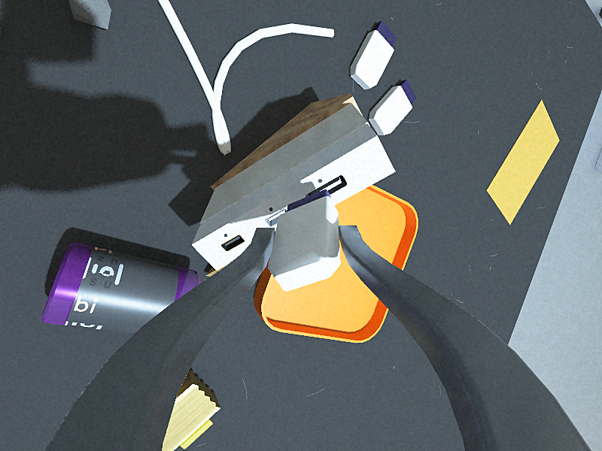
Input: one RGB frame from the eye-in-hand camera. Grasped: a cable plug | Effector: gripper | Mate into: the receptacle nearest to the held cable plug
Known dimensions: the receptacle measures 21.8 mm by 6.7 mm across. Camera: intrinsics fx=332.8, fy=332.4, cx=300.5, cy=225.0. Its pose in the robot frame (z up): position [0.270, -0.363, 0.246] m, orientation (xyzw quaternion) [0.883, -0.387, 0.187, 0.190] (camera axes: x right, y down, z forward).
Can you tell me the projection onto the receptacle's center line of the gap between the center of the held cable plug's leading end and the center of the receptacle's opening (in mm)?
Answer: 10.4 mm

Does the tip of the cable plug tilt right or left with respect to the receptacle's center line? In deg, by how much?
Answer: Right, 6°

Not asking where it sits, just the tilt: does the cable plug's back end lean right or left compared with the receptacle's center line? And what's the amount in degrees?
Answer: Left, 6°

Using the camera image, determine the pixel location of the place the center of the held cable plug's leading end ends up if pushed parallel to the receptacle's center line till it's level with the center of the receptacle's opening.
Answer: [308, 192]

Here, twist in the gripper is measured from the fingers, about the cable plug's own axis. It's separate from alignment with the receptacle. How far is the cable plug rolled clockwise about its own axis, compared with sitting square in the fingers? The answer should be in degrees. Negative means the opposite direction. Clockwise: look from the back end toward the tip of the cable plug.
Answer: -26

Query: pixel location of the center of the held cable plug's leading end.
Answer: [309, 201]

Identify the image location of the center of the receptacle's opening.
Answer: [326, 190]

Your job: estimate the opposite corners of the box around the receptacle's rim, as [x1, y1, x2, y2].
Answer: [306, 175, 346, 204]

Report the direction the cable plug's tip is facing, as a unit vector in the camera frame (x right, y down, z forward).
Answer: [0.06, -0.57, 0.82]

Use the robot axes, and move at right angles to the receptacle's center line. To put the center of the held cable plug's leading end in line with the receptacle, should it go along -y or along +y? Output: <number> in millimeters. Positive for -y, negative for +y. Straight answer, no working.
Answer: 4.8

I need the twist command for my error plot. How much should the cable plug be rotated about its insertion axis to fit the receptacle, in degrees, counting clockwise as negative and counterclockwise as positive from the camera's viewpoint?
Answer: 4°

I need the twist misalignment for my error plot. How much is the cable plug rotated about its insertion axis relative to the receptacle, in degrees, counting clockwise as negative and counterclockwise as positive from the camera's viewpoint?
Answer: -4°

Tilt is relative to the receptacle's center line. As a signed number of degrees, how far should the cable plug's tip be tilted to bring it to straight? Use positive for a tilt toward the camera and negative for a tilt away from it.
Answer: -3°

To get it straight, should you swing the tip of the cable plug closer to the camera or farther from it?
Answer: farther

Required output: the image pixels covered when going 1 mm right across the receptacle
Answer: 2.0

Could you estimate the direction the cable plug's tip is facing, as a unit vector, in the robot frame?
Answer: [0.62, -0.07, -0.78]

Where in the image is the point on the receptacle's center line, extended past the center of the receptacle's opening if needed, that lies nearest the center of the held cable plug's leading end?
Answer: [328, 199]

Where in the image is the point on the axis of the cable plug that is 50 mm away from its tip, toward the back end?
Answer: [302, 273]

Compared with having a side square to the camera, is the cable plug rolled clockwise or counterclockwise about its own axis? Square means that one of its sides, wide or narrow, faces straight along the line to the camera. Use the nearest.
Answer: Counterclockwise

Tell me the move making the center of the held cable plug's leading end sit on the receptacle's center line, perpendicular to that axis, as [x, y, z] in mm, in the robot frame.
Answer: [6.6, -4.8, 4.4]

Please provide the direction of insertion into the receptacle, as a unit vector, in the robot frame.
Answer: [0.52, -0.07, -0.85]
